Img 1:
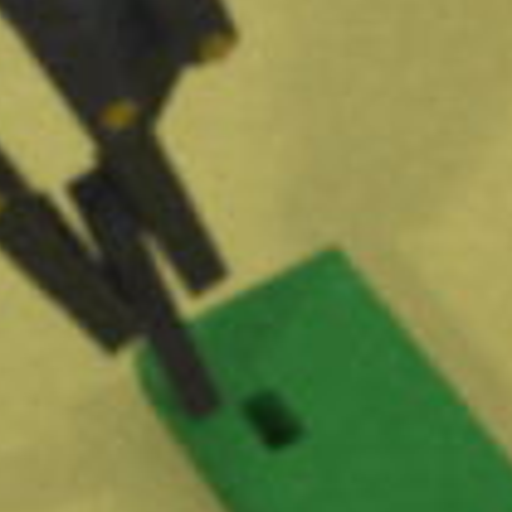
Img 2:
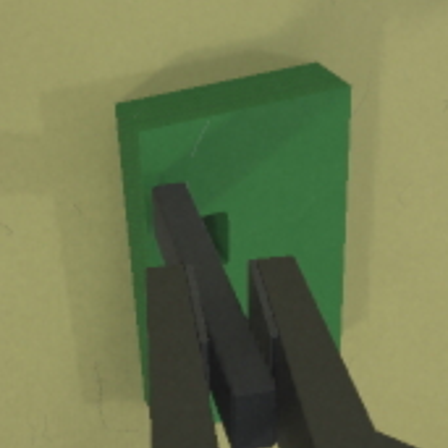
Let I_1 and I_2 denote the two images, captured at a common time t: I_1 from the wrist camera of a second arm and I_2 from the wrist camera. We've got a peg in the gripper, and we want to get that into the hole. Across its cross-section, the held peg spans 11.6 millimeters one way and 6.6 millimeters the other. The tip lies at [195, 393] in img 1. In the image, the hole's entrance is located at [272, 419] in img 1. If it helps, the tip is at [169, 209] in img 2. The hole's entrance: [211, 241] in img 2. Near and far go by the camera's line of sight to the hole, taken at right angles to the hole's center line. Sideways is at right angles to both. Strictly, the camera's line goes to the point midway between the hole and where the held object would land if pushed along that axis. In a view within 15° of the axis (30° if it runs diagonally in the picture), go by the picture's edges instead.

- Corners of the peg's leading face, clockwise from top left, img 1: [168, 380], [193, 364], [222, 406], [196, 422]
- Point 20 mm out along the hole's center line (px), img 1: [265, 355]
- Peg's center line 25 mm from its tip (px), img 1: [159, 322]
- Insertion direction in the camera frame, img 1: [0.02, 0.47, 0.88]
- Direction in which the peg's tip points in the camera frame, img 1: [0.16, 0.39, 0.91]
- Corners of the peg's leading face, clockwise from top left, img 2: [154, 187], [182, 183], [184, 231], [157, 234]
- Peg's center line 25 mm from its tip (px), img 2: [197, 279]
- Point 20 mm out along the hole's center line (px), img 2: [253, 292]
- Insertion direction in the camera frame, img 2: [-0.34, -0.51, 0.79]
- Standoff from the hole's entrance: 2 mm
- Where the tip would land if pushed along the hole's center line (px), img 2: [165, 204]
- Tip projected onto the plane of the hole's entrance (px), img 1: [196, 400]
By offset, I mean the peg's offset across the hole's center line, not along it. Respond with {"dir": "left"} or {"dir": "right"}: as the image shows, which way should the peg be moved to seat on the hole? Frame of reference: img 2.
{"dir": "right"}
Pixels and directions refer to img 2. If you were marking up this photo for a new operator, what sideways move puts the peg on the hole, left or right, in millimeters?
Right, 3 mm
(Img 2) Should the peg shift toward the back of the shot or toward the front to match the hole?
Toward the back
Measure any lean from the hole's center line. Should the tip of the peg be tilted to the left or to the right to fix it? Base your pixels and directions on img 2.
The tip should be tilted to the left.
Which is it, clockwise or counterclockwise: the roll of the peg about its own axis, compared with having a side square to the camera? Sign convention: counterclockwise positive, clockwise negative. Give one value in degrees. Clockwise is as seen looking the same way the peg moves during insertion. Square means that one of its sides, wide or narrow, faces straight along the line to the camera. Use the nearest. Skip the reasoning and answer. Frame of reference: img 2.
-16.8
